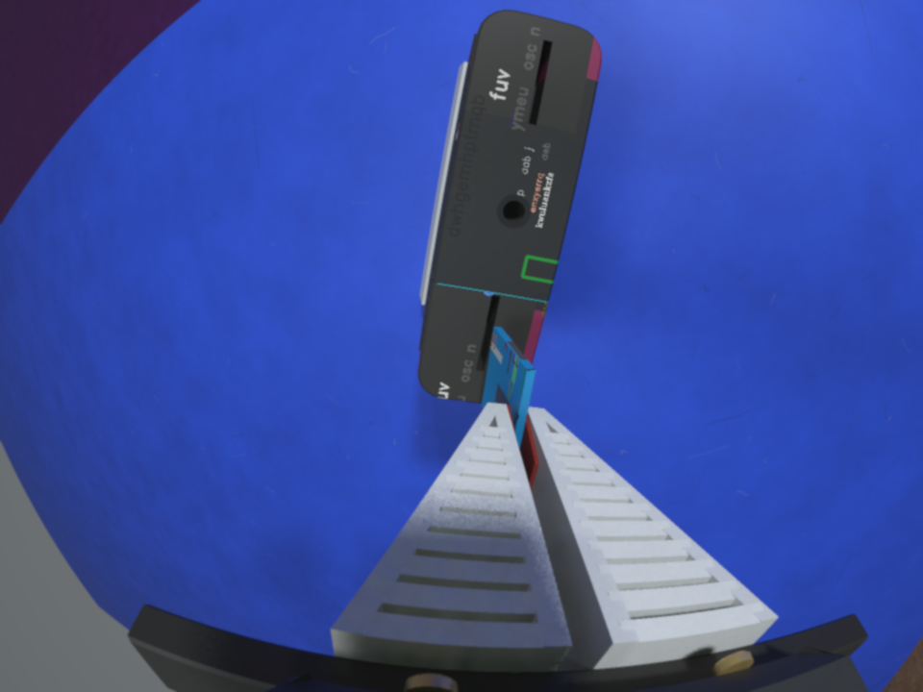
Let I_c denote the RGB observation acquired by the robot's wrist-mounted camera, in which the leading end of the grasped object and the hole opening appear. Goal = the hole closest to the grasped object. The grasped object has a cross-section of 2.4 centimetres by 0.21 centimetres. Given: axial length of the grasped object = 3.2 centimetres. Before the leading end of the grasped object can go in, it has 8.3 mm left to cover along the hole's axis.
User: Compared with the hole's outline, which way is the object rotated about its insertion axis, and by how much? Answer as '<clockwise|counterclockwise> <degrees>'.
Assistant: counterclockwise 2.4
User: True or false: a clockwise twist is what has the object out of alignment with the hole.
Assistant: False
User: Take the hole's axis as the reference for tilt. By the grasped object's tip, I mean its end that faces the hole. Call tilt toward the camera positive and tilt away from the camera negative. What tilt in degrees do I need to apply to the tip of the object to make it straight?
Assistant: +3.2°
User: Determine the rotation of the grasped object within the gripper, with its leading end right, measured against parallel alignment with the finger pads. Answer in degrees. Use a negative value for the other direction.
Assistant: -8.1
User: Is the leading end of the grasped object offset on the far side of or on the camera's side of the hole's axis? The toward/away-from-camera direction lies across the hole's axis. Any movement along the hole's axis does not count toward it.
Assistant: Far side
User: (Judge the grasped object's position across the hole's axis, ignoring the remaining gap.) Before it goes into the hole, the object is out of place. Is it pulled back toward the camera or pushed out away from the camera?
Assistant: Pushed out
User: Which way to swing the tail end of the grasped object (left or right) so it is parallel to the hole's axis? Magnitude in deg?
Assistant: Left, 7.9°
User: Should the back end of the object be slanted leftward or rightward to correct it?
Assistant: It should be slanted leftward.
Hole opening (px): (487, 334)
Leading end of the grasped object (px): (491, 367)
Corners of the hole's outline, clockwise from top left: (491, 294), (500, 296), (483, 371), (475, 370)
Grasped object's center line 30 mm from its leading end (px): (519, 416)
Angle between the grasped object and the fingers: 9.8°
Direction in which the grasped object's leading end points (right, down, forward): [-0.15, -0.33, 0.93]
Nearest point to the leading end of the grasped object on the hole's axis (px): (490, 345)
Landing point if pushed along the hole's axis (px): (488, 354)
